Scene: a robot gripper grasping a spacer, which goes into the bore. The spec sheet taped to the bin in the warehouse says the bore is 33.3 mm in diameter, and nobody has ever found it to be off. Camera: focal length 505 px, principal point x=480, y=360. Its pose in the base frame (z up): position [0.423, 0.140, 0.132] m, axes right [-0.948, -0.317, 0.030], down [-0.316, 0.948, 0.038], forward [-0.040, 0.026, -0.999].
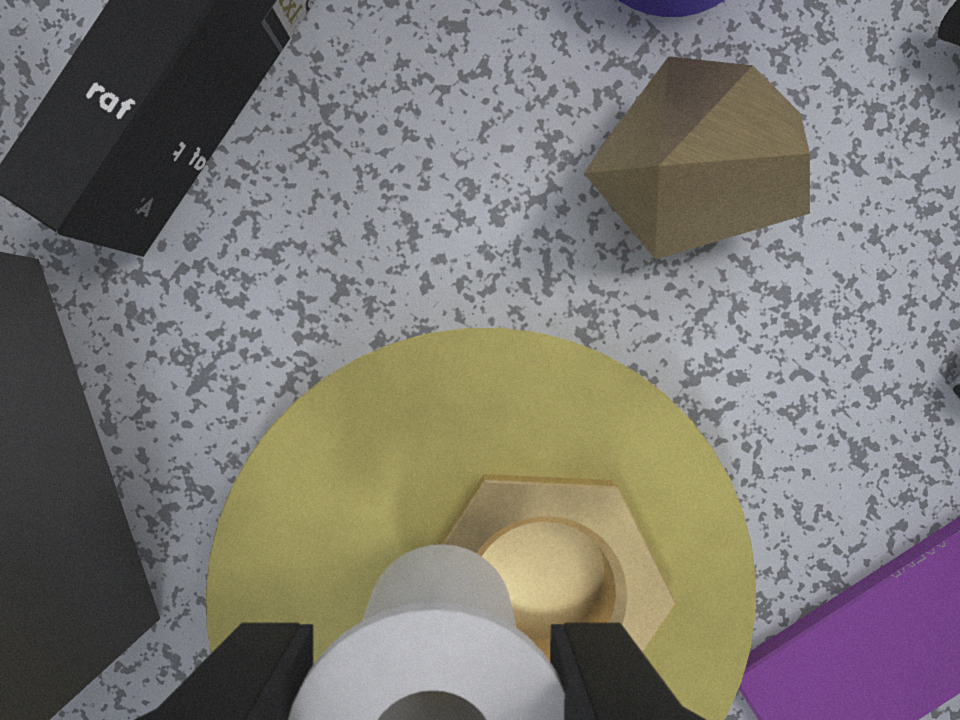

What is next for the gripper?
Shift the spacer 22.2 mm right and 6.2 mm to the far side. Then push it straight in.
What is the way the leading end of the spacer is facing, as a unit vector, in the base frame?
[0.01, 0.00, -1.00]
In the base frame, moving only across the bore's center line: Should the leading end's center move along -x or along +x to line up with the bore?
-x
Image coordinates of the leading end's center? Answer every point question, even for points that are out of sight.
x=440, y=615
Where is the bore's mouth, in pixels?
x=544, y=598
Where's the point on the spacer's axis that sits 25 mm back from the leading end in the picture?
x=434, y=707
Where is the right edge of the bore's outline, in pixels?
x=618, y=588
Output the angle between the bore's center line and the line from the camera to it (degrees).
29 degrees
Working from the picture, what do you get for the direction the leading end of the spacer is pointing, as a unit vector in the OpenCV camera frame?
[-0.04, -0.04, 1.00]
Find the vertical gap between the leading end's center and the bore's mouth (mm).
12.8 mm
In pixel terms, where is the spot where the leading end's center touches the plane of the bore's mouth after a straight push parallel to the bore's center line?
x=443, y=584
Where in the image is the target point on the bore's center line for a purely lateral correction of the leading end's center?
x=555, y=631
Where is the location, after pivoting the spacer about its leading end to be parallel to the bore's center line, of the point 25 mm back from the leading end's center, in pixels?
x=432, y=707
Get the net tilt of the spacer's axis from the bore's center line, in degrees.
1 degree
